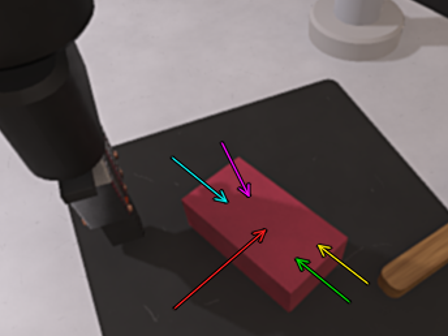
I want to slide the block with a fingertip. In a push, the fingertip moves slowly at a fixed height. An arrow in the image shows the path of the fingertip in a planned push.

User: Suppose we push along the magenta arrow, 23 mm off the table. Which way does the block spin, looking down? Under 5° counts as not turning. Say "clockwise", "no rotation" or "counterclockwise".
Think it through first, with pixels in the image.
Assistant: The push goes from (221, 142) to (248, 195).
In the image, it goes mostly down.
The center of mass is at (262, 230). Projected to the push's height, it's at (262, 222).
The push's line passes through the center of mass.
Pushing down, through the center of mass, slides it with almost no turn.
Answer: no rotation
